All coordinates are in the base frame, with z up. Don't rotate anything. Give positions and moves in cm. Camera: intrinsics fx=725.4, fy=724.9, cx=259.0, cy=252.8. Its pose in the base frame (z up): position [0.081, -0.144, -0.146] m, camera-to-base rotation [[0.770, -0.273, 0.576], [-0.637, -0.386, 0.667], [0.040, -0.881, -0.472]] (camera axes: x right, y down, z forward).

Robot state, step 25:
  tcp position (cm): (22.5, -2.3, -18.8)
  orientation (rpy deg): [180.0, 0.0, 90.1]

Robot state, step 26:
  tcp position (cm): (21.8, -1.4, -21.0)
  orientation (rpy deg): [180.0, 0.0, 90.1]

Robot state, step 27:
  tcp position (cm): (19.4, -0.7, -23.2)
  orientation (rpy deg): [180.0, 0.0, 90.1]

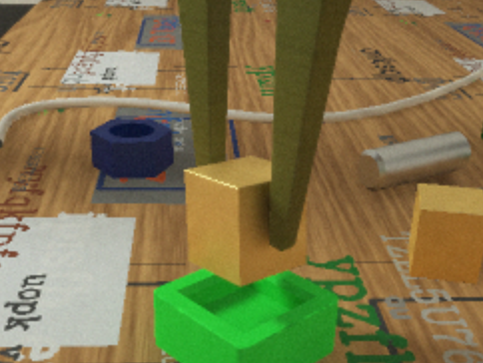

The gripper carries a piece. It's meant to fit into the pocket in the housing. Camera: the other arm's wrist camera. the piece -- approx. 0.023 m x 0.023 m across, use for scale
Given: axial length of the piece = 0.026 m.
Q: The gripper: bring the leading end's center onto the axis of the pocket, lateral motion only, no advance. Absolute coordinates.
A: (19.4, -0.7, -23.2)
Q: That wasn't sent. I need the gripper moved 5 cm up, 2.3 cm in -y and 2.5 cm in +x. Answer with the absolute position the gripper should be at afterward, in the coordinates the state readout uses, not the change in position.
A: (21.9, -3.0, -18.2)
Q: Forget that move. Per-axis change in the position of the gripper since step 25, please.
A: (-3.1, 1.6, -4.4)
